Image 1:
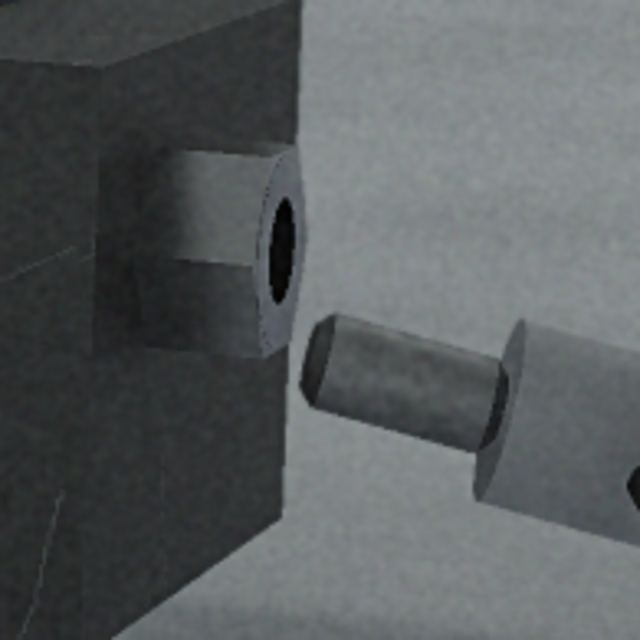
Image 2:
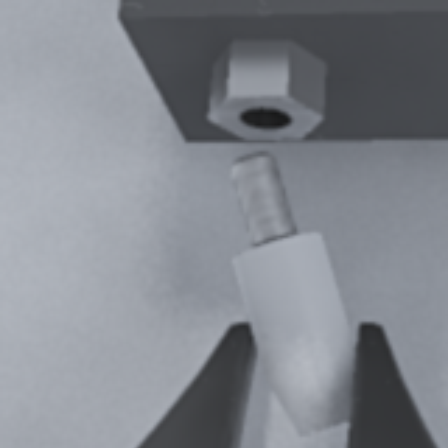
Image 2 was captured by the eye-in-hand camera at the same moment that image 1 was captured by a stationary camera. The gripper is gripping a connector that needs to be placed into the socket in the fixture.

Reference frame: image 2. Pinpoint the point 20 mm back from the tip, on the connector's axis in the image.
x=299, y=323
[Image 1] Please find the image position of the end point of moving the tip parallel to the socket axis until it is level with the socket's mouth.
x=266, y=351
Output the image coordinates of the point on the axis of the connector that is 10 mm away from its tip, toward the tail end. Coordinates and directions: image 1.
x=482, y=404
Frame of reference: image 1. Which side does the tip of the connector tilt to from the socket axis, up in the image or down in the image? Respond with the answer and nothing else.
up
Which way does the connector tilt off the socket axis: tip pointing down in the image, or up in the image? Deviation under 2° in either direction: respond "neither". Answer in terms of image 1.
up
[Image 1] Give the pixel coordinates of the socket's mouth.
x=281, y=250
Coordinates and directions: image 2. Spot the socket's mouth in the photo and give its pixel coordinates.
x=265, y=118
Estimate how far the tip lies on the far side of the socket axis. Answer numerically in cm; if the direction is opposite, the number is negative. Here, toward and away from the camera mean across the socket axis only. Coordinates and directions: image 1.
-0.17
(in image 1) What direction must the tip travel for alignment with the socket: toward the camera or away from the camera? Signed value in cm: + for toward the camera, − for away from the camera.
-0.17
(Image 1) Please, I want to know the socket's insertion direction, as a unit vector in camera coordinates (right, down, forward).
[-0.93, -0.04, 0.37]
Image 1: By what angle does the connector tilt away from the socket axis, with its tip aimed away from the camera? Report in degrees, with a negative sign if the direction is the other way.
-19
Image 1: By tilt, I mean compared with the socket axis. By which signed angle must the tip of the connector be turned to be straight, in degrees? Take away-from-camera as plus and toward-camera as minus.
+19°
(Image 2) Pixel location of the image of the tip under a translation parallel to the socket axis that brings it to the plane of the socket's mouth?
x=251, y=138
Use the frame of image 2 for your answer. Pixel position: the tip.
x=250, y=157
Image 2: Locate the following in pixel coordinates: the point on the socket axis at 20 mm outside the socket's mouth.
x=254, y=288
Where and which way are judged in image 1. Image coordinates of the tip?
x=308, y=356
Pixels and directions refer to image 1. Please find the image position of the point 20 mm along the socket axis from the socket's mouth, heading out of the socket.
x=634, y=284
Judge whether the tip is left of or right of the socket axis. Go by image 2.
left
